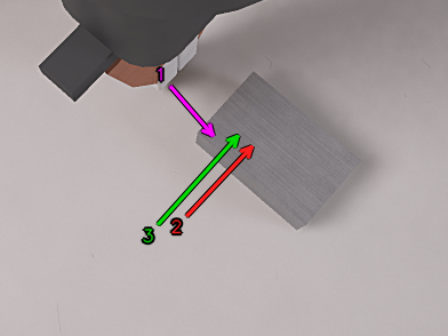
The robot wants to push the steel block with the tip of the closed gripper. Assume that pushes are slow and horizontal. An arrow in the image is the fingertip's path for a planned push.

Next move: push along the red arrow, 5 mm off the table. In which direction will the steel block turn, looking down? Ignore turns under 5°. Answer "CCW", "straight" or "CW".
CW
